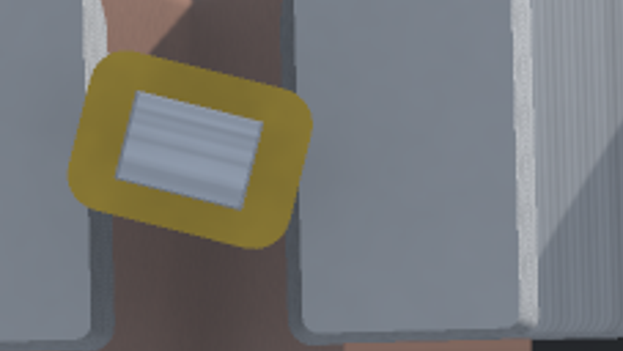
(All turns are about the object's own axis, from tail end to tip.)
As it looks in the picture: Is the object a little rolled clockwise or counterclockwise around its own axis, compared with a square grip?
clockwise
